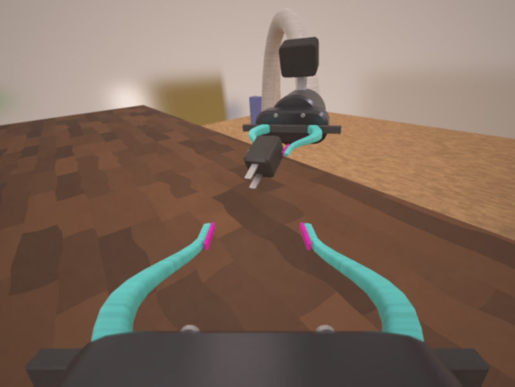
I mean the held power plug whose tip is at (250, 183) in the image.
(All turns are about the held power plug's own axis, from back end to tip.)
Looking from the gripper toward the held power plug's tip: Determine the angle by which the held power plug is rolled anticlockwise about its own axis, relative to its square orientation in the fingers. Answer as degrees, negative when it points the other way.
-5.9
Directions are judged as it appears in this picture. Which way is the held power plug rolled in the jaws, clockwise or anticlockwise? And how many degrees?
anticlockwise, 5.9°
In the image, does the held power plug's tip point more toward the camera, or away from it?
toward
